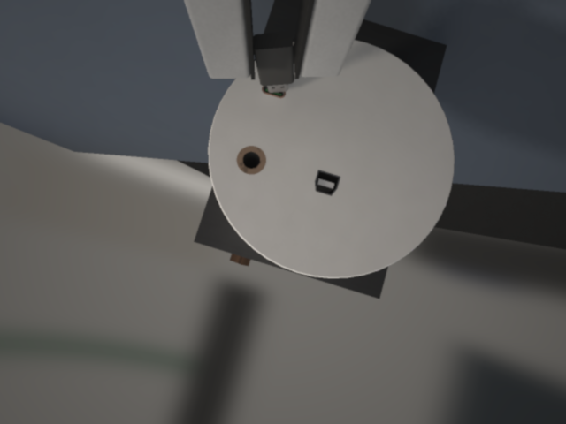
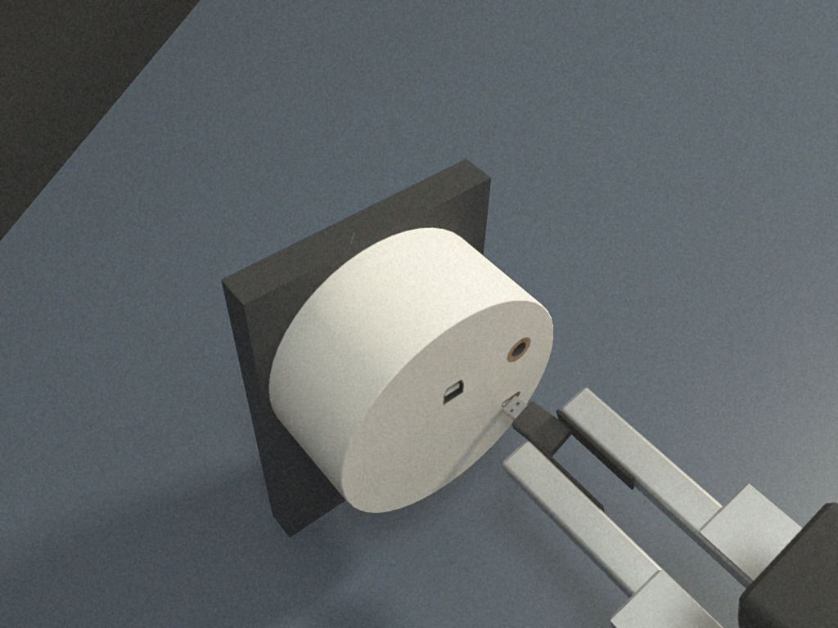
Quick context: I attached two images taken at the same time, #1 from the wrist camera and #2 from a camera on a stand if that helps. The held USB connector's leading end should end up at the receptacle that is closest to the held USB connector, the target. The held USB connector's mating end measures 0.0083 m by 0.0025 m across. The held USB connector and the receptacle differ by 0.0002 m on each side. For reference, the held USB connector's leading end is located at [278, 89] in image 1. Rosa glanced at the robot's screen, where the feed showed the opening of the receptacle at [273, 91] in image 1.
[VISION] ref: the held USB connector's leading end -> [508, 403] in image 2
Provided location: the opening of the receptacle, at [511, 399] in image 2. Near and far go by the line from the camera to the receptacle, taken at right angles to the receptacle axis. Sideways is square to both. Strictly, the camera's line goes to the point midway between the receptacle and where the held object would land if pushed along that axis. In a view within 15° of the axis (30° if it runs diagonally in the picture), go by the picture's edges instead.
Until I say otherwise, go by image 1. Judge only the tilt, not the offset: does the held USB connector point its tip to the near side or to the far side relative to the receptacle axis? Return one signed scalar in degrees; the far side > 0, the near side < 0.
-2
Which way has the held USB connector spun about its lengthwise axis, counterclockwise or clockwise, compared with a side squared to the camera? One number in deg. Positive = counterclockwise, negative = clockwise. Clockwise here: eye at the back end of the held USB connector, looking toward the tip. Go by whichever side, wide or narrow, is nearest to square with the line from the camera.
-4
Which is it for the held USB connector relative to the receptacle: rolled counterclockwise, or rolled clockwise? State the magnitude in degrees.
counterclockwise, 19°
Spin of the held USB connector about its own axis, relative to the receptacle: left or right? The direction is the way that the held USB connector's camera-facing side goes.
right
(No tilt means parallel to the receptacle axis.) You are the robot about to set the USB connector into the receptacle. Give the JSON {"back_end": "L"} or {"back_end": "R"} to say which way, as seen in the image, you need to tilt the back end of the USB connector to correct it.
{"back_end": "R"}
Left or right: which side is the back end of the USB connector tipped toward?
Left
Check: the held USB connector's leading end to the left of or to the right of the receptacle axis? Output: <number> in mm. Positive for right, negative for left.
2
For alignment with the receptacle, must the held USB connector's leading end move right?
no
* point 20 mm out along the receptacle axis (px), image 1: [275, 58]
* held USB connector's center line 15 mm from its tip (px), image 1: [275, 64]
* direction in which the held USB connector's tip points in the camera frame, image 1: [0.08, 0.13, 0.99]
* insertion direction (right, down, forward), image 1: [-0.03, 0.09, 1.00]
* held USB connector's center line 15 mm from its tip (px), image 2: [538, 426]
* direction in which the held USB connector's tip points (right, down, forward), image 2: [-0.71, -0.54, 0.46]
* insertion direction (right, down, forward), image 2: [-0.62, -0.59, 0.52]
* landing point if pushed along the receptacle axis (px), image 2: [507, 402]
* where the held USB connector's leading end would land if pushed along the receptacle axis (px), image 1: [278, 90]
